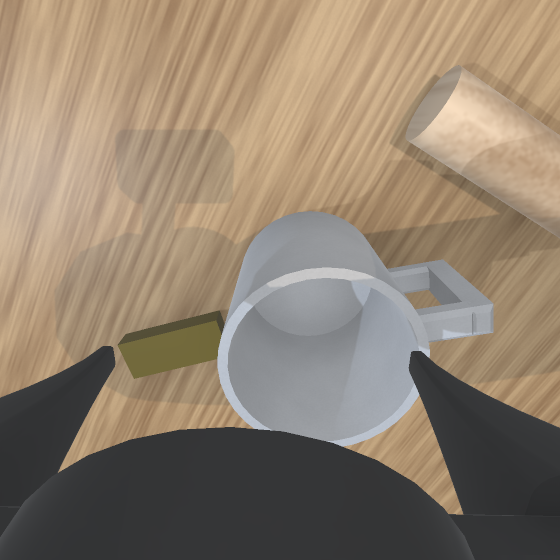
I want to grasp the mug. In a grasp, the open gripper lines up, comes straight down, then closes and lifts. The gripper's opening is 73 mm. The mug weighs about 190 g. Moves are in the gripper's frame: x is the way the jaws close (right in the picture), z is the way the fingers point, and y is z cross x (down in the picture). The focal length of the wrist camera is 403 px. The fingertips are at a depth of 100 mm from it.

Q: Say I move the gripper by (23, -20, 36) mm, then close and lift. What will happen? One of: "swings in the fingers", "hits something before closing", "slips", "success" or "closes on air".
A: closes on air
